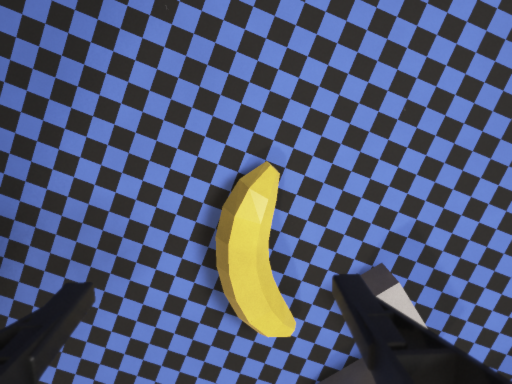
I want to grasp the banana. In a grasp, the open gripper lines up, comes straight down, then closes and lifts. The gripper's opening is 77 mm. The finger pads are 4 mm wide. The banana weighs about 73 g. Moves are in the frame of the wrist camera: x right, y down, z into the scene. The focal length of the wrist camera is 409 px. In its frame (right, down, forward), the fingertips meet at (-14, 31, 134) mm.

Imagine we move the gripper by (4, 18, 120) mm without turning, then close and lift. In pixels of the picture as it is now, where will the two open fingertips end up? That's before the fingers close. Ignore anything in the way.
(177, 273) and (302, 269)

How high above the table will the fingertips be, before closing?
33 mm

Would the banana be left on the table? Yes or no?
Yes

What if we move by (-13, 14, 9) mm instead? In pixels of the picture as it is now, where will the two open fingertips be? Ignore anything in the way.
(68, 325) and (290, 317)

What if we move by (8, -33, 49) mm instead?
(156, 190) and (328, 186)

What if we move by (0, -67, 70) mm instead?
(151, 122) and (306, 119)

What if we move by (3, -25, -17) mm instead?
(84, 217) and (354, 210)
